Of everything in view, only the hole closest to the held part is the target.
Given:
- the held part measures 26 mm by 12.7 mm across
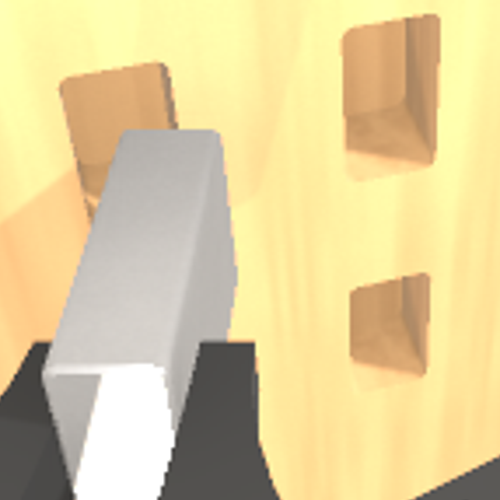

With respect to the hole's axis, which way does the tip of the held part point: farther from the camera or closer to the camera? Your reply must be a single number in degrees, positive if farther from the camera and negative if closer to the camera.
8

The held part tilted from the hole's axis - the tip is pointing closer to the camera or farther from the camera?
Farther

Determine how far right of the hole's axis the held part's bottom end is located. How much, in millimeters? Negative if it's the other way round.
4.9

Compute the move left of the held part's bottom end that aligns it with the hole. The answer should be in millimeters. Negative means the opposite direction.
4.9

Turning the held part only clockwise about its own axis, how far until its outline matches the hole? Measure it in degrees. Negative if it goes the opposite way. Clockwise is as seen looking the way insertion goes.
0

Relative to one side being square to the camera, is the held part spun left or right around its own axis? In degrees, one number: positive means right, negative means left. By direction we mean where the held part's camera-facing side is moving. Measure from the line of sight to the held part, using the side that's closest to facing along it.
-17

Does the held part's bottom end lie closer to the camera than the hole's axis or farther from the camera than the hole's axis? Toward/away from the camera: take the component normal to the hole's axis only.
Farther

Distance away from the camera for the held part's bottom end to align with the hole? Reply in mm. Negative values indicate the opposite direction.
-8.8

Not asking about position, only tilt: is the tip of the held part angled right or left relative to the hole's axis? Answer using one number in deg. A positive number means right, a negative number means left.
18

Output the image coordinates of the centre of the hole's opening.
[128, 152]

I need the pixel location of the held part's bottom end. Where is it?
[182, 208]

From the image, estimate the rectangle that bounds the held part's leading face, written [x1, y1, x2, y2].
[125, 130, 234, 279]

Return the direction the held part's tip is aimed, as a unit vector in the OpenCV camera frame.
[0.00, -0.62, 0.78]

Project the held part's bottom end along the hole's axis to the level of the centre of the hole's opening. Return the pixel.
[178, 192]

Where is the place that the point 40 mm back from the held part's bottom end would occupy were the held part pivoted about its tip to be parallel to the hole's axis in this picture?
[249, 450]
